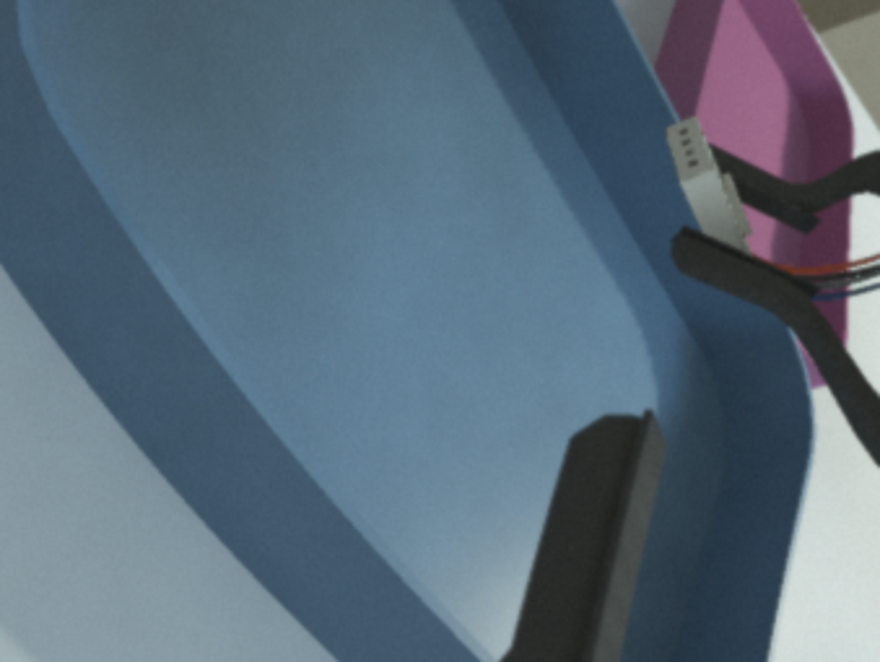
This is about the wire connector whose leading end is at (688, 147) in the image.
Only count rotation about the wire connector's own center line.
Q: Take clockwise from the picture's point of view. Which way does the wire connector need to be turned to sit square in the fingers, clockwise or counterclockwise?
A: clockwise
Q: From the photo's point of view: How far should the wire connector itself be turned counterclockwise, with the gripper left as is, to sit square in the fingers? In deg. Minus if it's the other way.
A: -17
